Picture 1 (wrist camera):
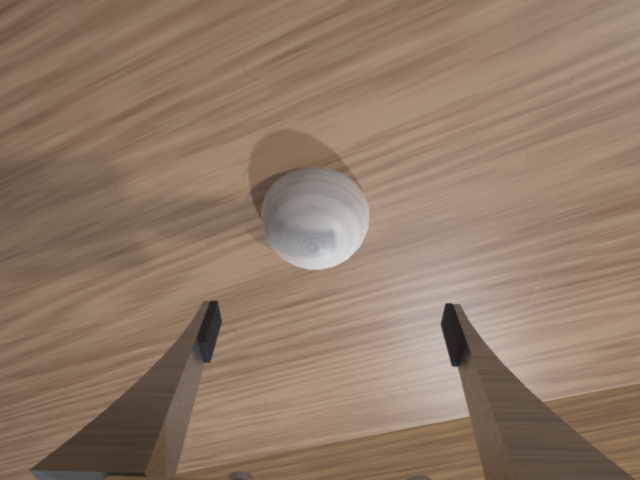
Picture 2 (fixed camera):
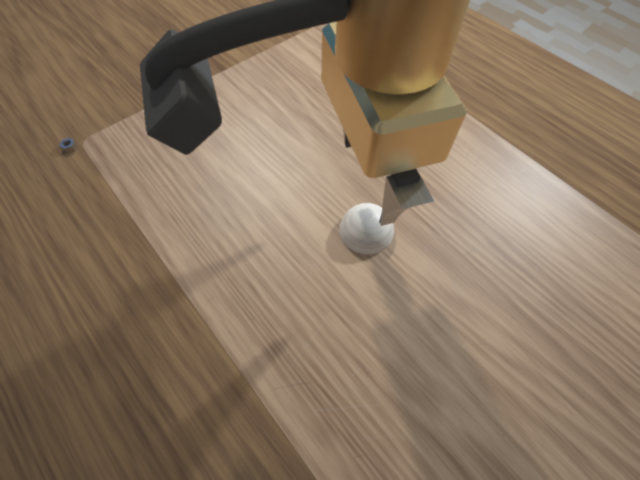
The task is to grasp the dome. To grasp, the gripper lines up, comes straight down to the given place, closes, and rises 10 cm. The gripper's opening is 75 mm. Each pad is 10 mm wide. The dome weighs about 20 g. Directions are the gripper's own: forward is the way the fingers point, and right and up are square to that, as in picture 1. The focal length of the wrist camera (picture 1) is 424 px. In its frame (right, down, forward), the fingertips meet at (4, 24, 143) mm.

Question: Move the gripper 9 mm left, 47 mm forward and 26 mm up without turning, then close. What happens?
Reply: The fingers miss it, and close on air.
